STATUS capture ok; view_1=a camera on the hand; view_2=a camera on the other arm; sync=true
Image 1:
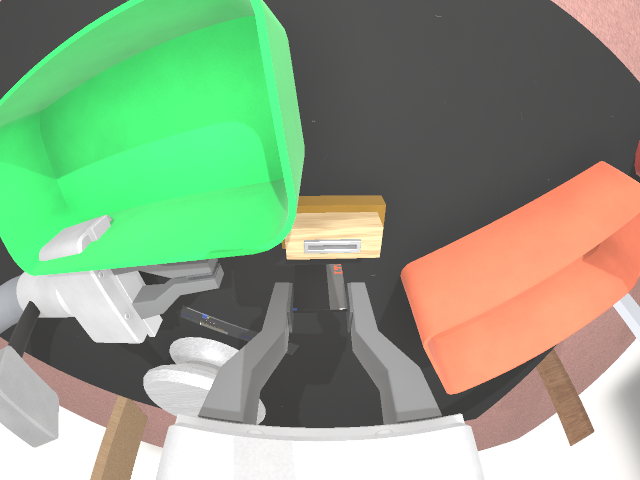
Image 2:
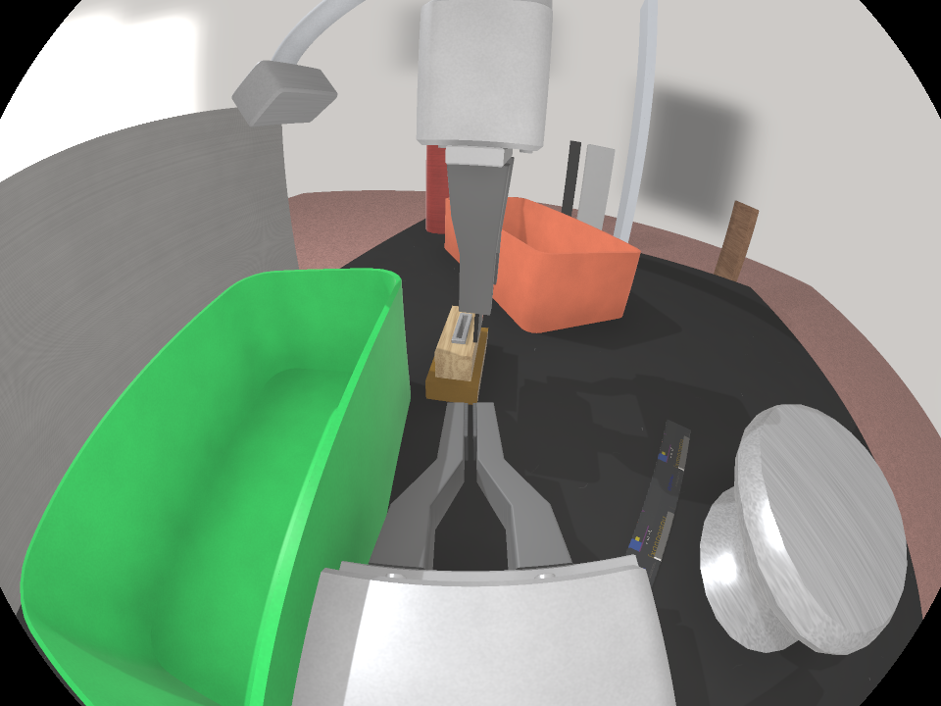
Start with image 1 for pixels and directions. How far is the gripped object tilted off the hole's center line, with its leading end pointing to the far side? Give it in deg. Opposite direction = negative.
0
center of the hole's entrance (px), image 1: [332, 247]
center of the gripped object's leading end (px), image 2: [478, 330]
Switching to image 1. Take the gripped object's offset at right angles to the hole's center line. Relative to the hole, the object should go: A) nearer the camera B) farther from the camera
A
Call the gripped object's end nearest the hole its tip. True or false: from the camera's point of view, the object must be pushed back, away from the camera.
False
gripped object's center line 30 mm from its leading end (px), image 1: [320, 307]
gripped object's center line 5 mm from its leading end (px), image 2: [478, 322]
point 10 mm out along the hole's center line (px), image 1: [333, 259]
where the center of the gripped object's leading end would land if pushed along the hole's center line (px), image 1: [318, 262]
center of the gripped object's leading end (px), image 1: [318, 265]
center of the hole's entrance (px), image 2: [462, 325]
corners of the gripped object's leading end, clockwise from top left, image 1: [295, 264], [341, 263], [340, 266], [295, 267]
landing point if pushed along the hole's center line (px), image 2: [477, 334]
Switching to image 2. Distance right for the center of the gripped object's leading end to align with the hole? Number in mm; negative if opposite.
-9
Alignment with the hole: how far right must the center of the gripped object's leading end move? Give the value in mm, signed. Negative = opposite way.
-9
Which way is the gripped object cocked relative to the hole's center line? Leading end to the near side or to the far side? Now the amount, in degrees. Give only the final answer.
near side, 2°
